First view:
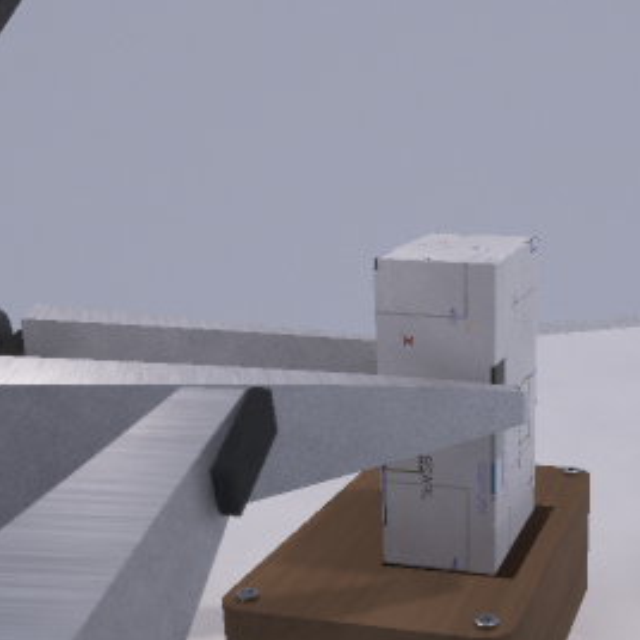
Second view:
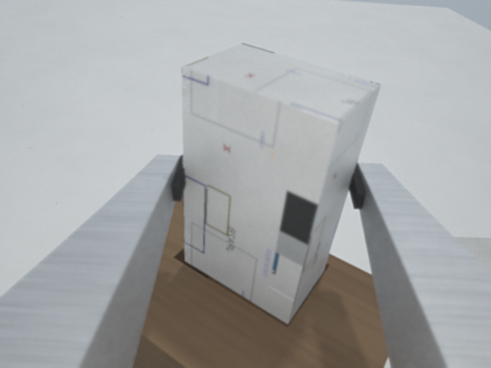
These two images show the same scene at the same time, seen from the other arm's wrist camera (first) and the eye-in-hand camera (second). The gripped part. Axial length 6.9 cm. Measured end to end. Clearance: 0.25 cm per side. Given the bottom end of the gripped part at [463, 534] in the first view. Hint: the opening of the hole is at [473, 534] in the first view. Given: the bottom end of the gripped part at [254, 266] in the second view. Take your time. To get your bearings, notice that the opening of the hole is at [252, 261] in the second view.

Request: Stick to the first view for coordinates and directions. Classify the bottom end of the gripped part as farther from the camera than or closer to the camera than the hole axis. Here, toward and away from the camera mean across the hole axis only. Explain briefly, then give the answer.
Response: The first view: tip at [463, 534], hole at [473, 534]
The second view: tip at [254, 266], hole at [252, 261]
Let g be the gap along the axis, d the offset away from the first view's camera, and s the offset to the right in the first view
s ≈ -2.4 mm
In the first view it looks -0.1 mm out along the axis: 0.92 g + 0.39 d = -0.1
In the second view it looks 1.1 mm across the axis (right is positive): -0.98 d + 0.21 s = 1.1
Solving: g = 0.6 mm, d = -1.6 mm
Answer: Closer
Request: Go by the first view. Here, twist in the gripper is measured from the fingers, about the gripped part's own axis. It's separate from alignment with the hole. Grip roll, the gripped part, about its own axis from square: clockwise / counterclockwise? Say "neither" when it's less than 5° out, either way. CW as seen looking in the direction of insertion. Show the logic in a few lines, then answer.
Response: Across its tip, its midline runs from [412, 529] to [515, 539]
Square in the fingers, that would run from [410, 540] to [514, 528]
So it's rolled about 31° clockwise
Answer: Clockwise
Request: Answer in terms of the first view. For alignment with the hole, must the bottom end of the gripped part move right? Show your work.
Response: Tip at [463, 534], hole at [473, 534]
Gap along the axis ≈ 0.6 mm
Pushed straight in, it lands at [463, 536]
Its miss has a component of 9.9 px left
Scale that way ≈ 4.14 px/mm
Offset = 9.9 / 4.14 = 2.4 mm
Answer: Yes
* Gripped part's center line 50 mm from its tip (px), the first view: [461, 330]
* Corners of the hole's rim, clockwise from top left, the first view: [439, 496], [554, 506], [513, 579], [380, 565]
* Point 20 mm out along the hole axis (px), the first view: [473, 455]
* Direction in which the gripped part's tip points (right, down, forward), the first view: [-0.01, 0.94, 0.34]
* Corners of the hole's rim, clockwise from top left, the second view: [173, 257], [225, 211], [329, 264], [287, 327]
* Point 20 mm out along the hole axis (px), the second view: [257, 219]
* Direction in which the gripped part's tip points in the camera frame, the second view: [-0.08, 0.79, 0.60]
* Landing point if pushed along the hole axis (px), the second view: [254, 267]
